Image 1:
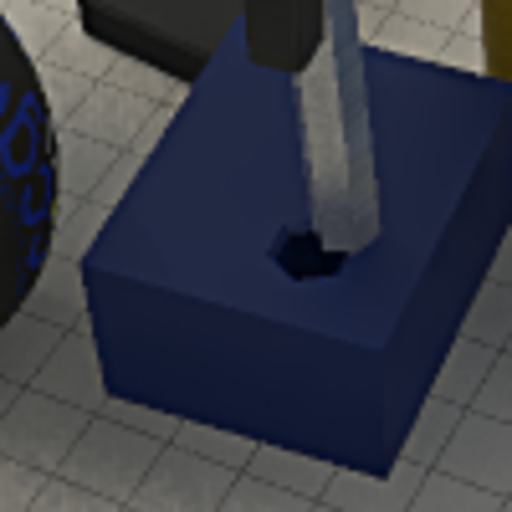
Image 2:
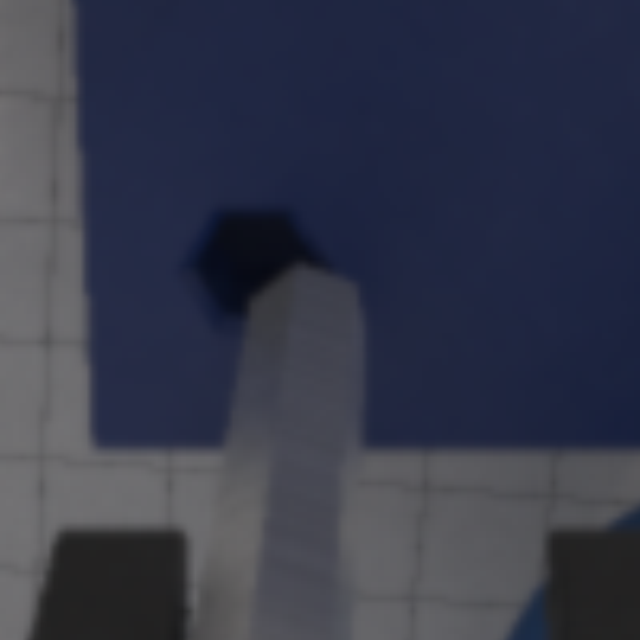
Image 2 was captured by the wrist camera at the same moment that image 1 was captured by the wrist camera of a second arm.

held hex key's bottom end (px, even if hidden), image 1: (347, 232)
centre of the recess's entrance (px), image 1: (311, 249)
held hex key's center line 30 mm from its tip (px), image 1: (327, 73)
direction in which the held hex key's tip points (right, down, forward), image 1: [0.04, 0.64, 0.77]
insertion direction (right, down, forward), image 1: [0.00, 0.63, 0.78]
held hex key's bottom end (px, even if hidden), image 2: (309, 317)
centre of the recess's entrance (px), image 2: (255, 272)
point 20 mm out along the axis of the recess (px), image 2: (240, 384)
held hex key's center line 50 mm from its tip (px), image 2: (273, 635)
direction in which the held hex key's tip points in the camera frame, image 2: [0.01, -0.27, 0.96]
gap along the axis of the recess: 0.6 mm
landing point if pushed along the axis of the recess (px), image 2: (309, 314)
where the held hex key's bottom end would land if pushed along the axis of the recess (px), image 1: (347, 234)
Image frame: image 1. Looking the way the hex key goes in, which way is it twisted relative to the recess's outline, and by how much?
Clockwise, 20°
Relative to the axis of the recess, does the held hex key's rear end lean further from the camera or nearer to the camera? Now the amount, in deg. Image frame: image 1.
further, 1 deg
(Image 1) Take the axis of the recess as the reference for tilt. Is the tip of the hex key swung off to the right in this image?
Yes.
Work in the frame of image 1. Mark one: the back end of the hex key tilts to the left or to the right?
left
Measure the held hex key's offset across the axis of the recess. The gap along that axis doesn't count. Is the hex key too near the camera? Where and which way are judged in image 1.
No
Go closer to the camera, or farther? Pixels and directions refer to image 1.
Closer.
